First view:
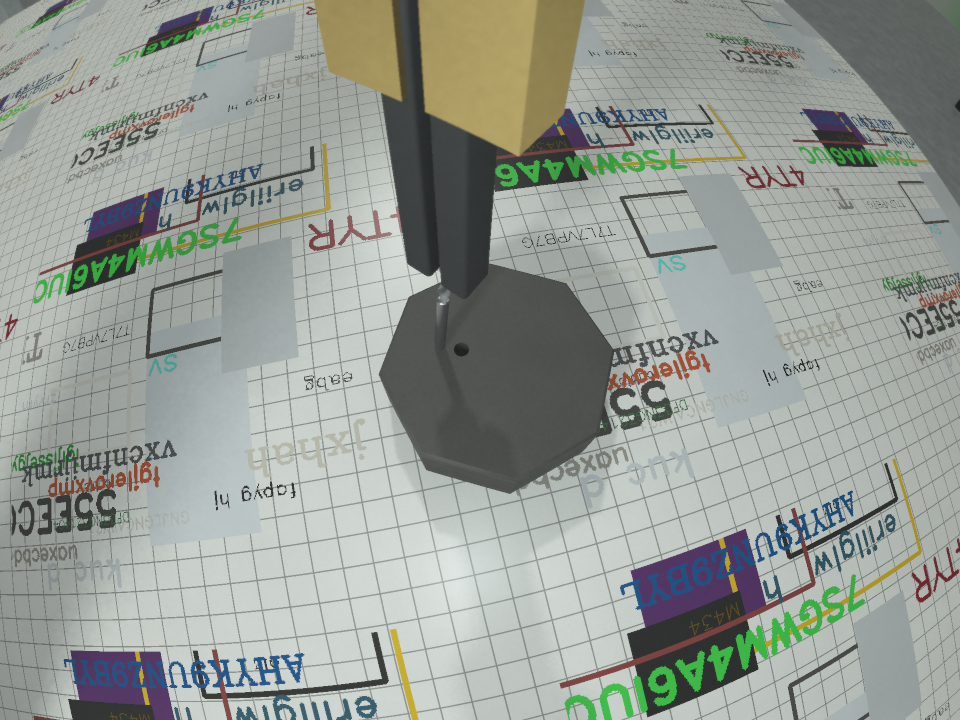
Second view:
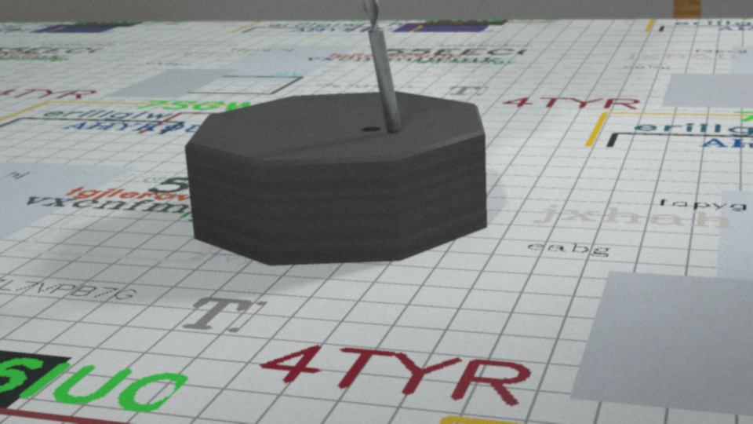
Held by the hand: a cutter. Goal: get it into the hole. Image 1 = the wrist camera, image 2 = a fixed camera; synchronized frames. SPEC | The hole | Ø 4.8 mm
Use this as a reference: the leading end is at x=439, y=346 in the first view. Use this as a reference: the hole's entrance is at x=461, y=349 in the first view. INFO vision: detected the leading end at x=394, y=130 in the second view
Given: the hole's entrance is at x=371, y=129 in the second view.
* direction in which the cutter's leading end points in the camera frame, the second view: [0.18, 0.91, 0.36]

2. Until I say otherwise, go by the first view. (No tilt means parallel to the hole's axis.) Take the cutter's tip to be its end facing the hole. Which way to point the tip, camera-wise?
Away from the camera.

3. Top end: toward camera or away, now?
away

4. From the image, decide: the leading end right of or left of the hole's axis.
left
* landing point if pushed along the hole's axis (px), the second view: x=394, y=132
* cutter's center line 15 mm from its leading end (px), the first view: x=441, y=319
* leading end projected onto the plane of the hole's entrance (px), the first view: x=439, y=346
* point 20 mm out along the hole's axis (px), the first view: x=460, y=319
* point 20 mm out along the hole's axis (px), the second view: x=366, y=46

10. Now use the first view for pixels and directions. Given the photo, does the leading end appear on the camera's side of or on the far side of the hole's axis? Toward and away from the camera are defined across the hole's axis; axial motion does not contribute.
far side

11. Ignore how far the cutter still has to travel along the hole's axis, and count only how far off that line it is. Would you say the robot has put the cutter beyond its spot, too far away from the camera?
Yes
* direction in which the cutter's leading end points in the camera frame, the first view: [-0.11, 0.51, 0.85]

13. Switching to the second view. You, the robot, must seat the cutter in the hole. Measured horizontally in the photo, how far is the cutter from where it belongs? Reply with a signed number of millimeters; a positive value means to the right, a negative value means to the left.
+5.5 mm

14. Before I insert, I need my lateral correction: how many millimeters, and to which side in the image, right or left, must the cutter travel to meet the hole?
5.5 mm, left
